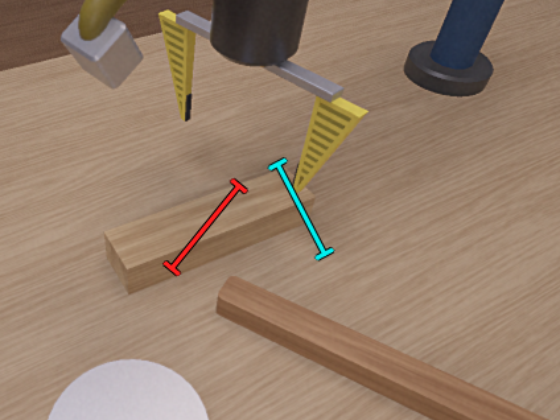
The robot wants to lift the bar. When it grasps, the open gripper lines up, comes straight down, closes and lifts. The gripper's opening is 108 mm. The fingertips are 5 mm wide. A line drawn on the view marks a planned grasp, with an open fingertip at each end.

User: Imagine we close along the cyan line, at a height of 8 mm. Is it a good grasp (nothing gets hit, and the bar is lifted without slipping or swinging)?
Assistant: No
